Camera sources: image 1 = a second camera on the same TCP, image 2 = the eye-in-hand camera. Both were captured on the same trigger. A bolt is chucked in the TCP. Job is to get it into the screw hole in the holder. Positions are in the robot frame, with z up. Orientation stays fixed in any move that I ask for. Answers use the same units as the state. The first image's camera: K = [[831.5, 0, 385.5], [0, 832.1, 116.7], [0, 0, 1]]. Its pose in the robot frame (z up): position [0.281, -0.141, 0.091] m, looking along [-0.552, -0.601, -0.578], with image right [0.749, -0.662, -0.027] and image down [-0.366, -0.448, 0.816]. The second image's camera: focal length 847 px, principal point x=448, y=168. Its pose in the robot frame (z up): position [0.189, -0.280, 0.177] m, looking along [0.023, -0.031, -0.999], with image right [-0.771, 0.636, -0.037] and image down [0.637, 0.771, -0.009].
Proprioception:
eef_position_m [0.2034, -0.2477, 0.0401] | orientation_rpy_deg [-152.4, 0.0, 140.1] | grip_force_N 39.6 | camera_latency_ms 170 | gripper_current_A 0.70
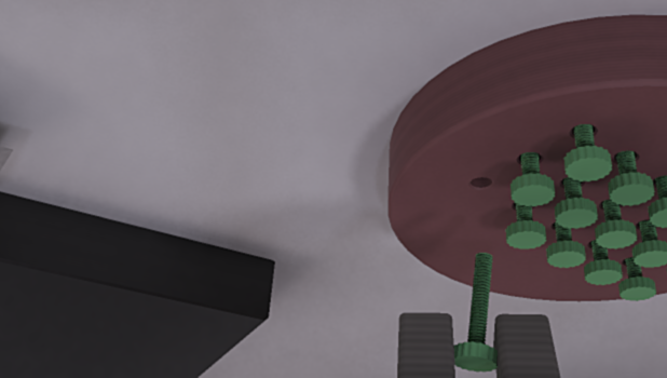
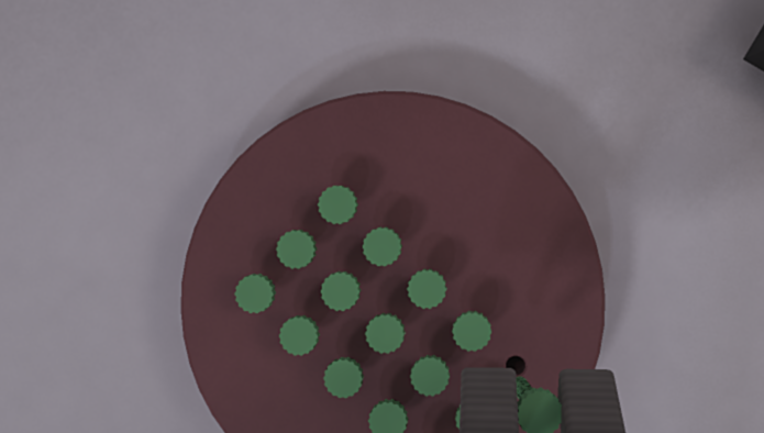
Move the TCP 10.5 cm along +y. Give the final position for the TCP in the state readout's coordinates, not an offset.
[0.2034, -0.1427, 0.0401]

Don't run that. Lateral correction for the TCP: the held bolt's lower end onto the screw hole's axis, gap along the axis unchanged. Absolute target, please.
[0.2034, -0.2478, 0.0401]
